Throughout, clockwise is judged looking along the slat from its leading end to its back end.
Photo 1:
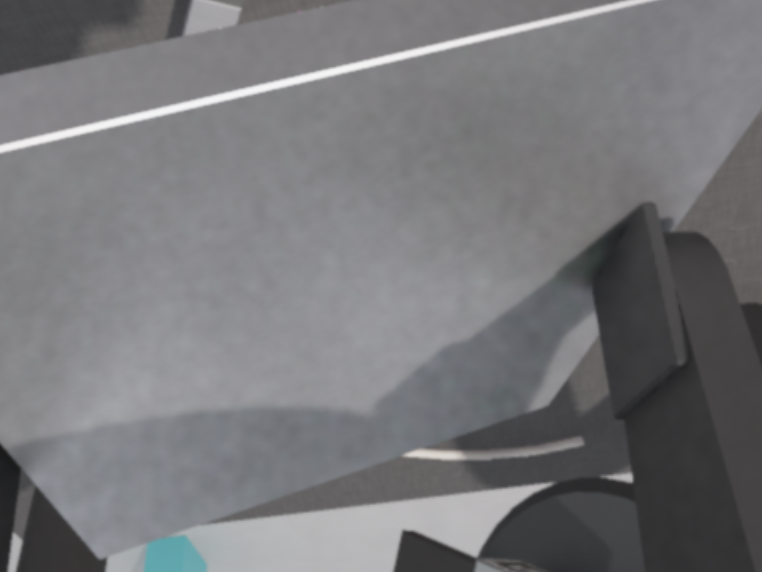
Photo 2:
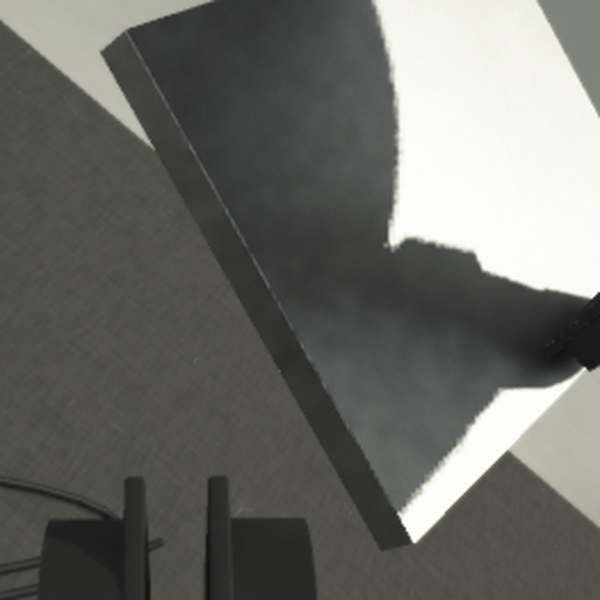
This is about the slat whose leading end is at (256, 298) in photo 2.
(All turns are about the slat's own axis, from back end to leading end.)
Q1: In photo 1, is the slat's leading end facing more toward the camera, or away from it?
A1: Away
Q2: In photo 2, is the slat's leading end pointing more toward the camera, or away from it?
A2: Toward
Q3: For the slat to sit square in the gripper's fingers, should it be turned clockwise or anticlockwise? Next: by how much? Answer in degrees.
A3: Anticlockwise, 18.2 degrees
